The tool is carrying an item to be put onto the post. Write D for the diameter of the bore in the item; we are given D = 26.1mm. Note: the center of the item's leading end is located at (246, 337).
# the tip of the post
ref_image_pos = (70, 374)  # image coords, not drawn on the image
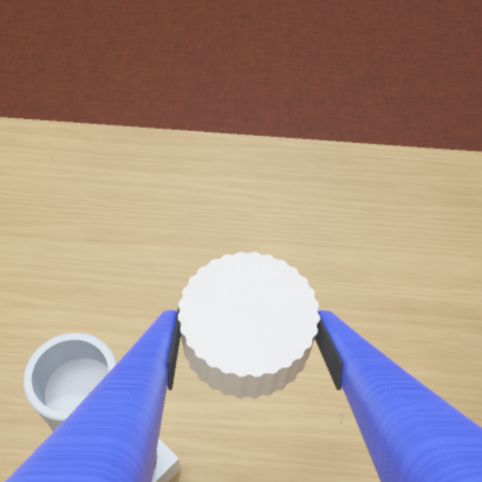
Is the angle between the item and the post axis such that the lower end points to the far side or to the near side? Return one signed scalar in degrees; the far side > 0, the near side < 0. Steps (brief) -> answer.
Lower end at (246, 337)
10 mm back along its center line: (247, 317)
If it were straight, that would be at (248, 318)
The difference has a component of 0.8 px to the far side
At about 4.16 px/mm, that's 0.8 / 4.16 = 0.2 mm
Its tail end leans asin(0.2 / 10) = 1° that way, so its lower end points to the near side
Answer: -1
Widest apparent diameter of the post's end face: 93 px
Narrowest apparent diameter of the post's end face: 81 px
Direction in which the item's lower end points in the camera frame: [0.02, 0.48, 0.88]
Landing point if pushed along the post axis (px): (243, 364)
